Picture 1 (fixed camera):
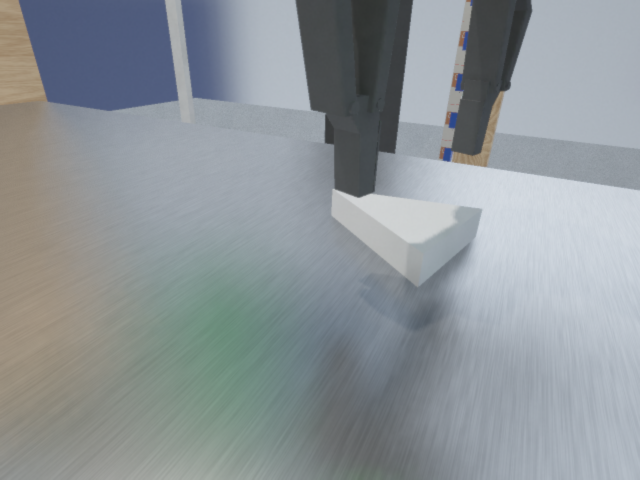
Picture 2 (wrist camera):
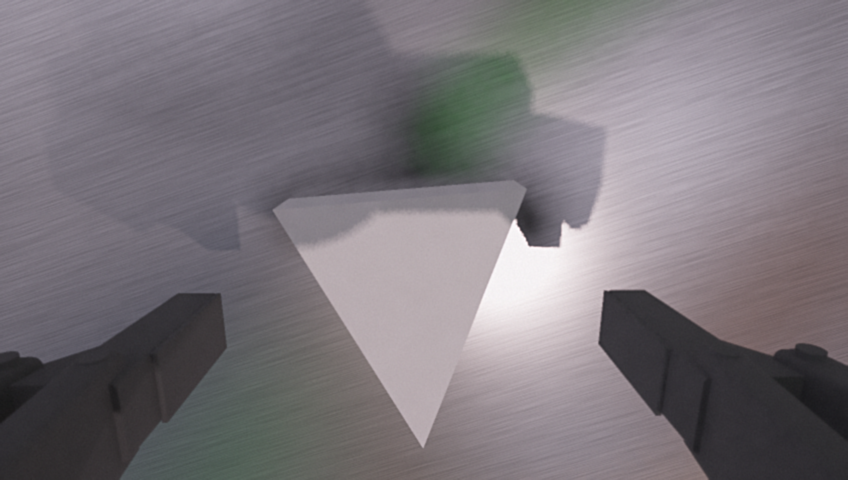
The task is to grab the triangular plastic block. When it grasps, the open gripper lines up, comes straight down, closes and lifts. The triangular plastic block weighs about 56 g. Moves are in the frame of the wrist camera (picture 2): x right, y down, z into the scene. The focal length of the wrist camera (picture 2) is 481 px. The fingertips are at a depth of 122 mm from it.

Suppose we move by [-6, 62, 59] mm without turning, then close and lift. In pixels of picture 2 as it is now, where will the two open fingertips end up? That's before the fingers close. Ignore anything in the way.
[272, 460] and [525, 456]

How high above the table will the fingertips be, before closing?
5 mm

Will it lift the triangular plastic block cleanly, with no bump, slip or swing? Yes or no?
No

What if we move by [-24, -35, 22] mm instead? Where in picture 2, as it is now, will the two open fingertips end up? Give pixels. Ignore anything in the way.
[174, 190] and [493, 189]

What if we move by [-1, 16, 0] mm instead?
[220, 386] and [595, 381]
